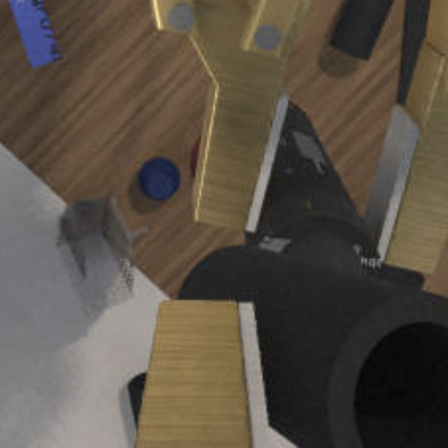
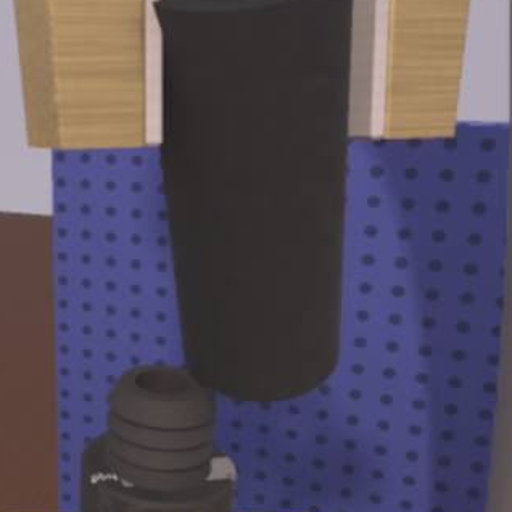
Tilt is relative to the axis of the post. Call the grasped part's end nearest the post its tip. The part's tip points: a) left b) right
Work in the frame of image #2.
b

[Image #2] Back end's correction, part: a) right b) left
a

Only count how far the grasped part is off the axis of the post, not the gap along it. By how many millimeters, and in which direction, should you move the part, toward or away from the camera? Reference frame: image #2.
6.5 mm toward the camera

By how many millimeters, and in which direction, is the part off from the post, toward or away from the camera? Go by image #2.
6.5 mm away from the camera

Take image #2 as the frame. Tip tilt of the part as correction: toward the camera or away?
As correction, the tip should be tilted 22° toward the camera.

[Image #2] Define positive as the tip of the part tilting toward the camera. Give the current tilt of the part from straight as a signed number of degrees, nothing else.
-22

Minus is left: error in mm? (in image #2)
12.7 mm

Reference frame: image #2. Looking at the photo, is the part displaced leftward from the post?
No

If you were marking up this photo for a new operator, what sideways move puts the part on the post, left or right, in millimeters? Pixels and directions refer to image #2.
Left, 12.7 mm
